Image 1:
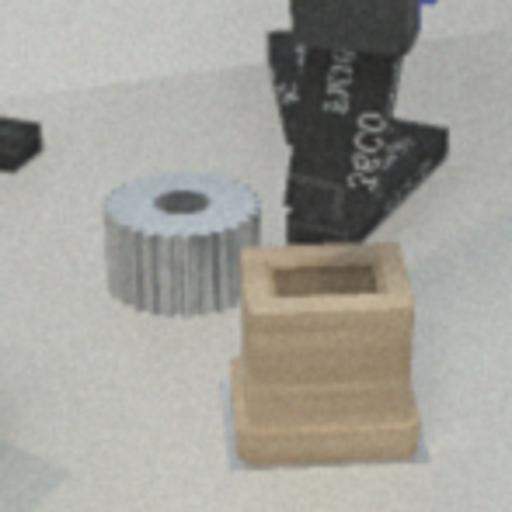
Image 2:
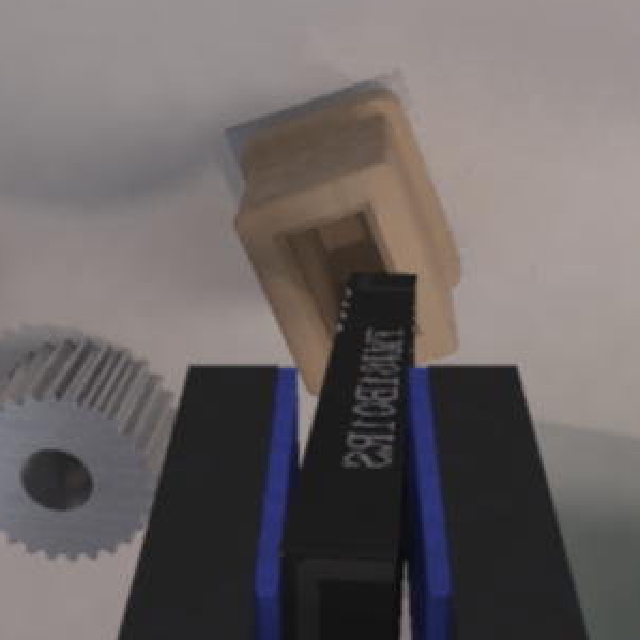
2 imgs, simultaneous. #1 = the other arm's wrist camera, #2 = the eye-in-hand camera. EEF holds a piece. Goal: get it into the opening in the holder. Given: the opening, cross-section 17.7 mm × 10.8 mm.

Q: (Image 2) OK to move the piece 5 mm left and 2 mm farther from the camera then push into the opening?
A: Not yet. Swing the piece's tail end 3° right and 6° farther from the camera, pivoting on its tip. Turn it 21° counterclockwise, as seen from its tail end. Then make that move, and slide it straight in.
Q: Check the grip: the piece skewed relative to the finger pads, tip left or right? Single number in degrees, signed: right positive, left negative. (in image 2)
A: 4
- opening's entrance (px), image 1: (325, 275)
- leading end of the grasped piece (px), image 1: (329, 208)
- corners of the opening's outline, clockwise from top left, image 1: (272, 261), (372, 257), (380, 289), (277, 293)
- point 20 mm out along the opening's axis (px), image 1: (328, 174)
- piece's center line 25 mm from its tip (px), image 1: (352, 72)
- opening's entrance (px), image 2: (348, 286)
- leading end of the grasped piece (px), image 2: (383, 331)
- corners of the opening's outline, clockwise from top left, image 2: (285, 241), (362, 213), (409, 330), (334, 355)
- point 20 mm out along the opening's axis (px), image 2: (343, 358)
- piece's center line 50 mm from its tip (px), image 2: (349, 567)
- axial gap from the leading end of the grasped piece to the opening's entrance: 16 mm
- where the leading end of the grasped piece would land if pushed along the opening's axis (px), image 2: (383, 275)
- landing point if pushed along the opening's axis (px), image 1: (327, 290)
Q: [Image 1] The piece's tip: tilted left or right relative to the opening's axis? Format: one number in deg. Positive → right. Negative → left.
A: -7
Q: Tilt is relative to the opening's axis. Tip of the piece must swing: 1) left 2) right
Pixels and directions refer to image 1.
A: 2
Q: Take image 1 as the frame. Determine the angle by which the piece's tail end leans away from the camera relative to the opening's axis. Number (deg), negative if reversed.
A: 1
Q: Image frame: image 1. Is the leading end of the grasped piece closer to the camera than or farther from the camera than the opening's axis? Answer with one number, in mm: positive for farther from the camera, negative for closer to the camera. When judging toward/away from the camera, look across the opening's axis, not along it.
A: -5
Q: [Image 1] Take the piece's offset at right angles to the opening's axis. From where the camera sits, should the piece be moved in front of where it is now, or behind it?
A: behind
